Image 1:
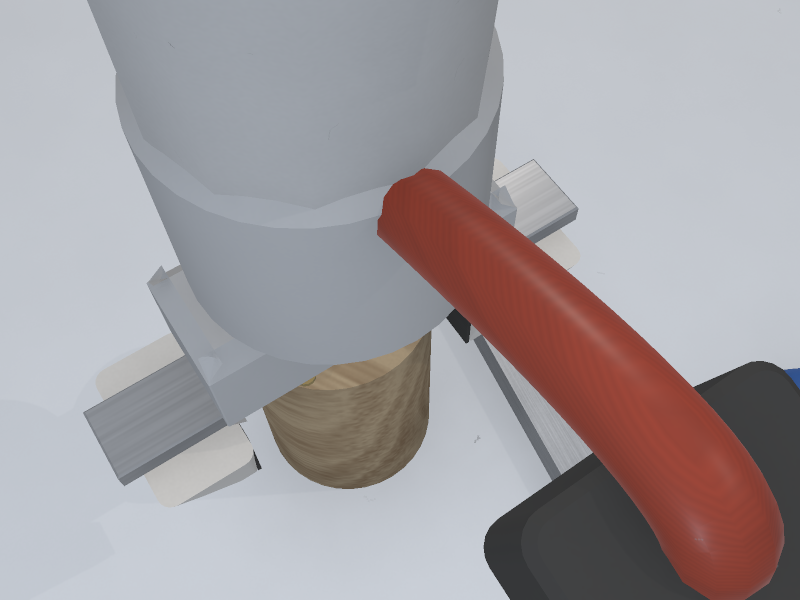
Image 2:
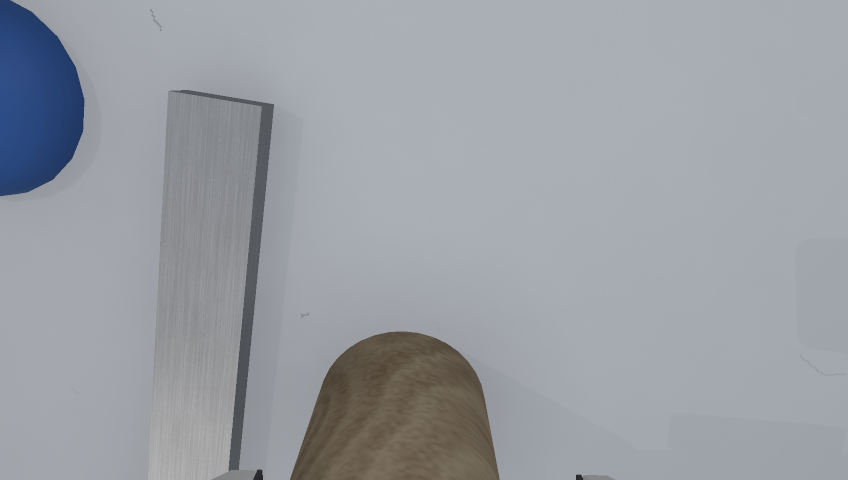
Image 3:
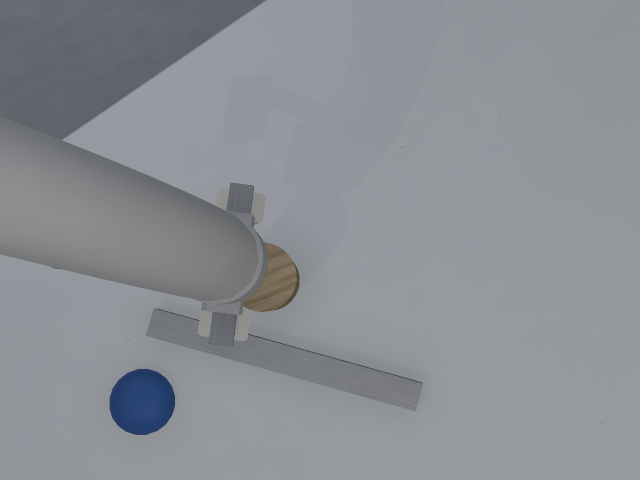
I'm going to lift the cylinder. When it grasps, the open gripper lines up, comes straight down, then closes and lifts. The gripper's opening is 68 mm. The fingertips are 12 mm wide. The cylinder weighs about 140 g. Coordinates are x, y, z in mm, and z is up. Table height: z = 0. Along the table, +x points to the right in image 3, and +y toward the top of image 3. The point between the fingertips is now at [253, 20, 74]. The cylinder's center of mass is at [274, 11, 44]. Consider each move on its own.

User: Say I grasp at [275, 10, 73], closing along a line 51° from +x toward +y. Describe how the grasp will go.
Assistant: It's held firmly, and lifts cleanly.

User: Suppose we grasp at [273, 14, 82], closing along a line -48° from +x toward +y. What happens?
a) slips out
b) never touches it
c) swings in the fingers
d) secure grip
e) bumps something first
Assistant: d

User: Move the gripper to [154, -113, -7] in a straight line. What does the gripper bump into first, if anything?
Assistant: The cylinder

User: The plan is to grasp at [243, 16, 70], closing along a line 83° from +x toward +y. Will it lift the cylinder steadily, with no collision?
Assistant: No.

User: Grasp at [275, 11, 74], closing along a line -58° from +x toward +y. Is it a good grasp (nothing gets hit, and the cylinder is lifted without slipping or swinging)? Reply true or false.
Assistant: true

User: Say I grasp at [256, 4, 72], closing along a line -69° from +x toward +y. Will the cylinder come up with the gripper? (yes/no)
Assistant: yes

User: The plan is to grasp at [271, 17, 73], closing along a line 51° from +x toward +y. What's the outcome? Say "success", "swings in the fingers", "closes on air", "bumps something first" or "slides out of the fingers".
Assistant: success

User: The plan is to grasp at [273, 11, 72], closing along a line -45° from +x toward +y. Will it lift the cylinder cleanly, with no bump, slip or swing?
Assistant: Yes

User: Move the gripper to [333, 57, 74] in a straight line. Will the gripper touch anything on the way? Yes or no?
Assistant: Yes
